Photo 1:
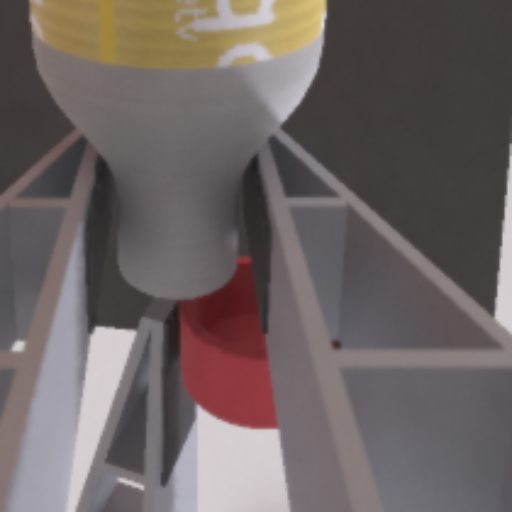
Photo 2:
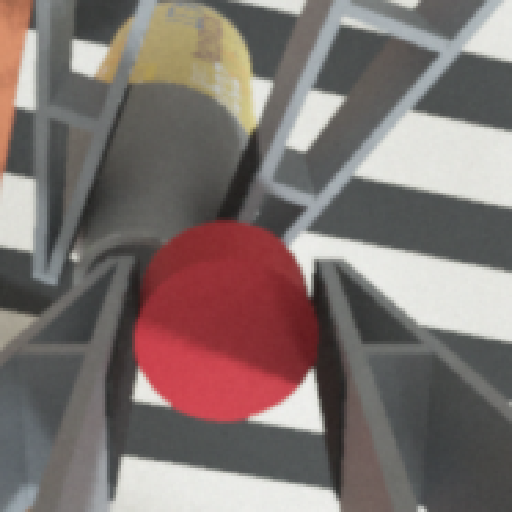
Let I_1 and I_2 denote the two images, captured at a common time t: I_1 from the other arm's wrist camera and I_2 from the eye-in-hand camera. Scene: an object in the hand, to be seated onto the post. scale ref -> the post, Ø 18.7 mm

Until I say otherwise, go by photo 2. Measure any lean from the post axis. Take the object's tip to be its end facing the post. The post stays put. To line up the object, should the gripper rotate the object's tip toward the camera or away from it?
Rotate the tip 1.7° toward the camera.

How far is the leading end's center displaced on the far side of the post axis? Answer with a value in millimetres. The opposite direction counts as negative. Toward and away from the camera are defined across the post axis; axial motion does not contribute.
-2.1

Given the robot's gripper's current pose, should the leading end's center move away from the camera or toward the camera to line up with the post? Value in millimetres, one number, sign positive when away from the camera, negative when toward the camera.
2.1
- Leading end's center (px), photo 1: (258, 302)
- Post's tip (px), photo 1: (177, 261)
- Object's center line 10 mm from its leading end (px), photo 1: (258, 356)
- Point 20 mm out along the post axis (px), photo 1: (177, 363)
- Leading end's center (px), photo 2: (224, 297)
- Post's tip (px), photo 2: (134, 289)
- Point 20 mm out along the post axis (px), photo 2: (117, 370)
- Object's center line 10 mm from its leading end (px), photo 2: (226, 334)
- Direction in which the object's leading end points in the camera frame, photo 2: [-0.04, -0.29, 0.96]
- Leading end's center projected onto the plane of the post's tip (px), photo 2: (224, 285)
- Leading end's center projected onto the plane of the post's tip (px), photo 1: (259, 283)

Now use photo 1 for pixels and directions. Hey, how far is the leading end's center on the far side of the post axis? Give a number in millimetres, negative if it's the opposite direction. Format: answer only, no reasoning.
-4.5
